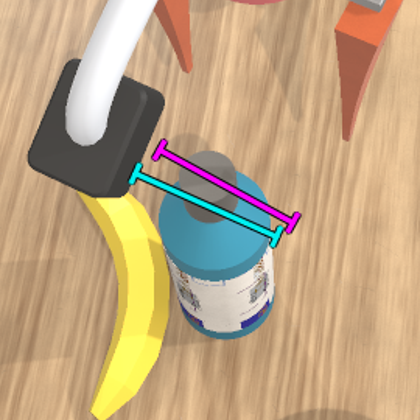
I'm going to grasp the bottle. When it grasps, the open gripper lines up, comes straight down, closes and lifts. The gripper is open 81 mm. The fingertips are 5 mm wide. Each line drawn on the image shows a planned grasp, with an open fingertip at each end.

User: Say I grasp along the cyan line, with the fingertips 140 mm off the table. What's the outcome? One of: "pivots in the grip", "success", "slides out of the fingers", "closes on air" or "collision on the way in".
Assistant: success
